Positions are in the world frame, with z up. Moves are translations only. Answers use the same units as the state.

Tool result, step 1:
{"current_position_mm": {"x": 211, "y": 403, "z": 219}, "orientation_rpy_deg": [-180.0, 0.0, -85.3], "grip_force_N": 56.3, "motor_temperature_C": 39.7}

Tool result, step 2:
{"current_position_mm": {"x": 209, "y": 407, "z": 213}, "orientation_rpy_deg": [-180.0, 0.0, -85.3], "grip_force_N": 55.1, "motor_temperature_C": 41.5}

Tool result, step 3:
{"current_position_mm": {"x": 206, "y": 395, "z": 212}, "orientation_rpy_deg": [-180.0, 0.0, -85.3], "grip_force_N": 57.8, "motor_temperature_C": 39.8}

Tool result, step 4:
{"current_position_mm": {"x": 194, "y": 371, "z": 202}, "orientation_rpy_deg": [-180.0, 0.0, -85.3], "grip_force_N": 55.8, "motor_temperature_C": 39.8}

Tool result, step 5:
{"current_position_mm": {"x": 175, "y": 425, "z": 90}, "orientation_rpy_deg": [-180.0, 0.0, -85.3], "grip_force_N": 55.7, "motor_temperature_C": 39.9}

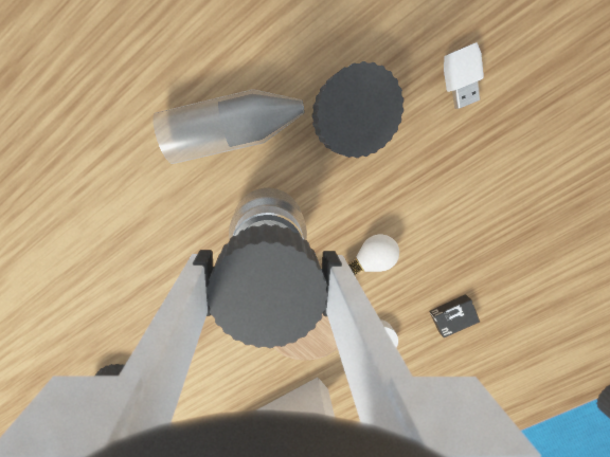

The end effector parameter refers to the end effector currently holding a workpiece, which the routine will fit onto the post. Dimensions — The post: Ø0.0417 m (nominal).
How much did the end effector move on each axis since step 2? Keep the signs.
{"x": -34, "y": 18, "z": -123}

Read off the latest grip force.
55.7 N

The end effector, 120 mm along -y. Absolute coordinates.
{"x": 175, "y": 305, "z": 90}
